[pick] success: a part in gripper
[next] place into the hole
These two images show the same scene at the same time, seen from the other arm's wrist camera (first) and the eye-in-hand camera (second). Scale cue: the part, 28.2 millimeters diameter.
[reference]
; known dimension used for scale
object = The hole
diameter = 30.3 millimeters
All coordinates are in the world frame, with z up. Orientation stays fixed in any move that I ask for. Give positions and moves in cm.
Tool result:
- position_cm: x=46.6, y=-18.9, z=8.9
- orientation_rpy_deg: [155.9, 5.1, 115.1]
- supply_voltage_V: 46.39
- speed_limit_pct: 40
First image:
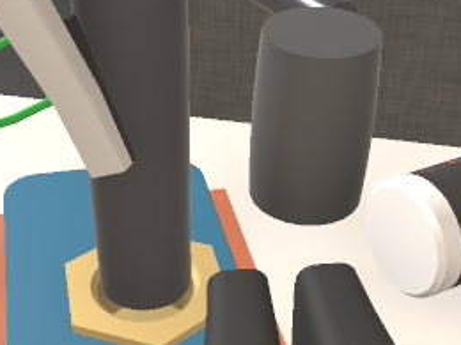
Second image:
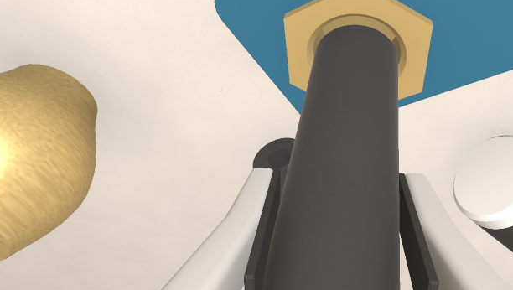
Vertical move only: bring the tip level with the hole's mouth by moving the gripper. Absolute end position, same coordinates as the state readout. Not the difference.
x=46.6, y=-18.9, z=8.7

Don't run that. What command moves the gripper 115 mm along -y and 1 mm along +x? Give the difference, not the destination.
x=0.1, y=-11.5, z=0.0
